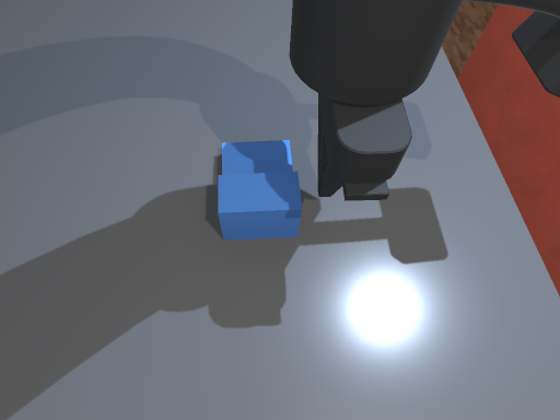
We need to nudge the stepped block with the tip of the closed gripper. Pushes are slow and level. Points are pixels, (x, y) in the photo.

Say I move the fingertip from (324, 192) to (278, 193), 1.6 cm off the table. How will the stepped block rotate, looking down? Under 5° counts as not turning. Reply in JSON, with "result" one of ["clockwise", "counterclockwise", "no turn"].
{"result": "no turn"}
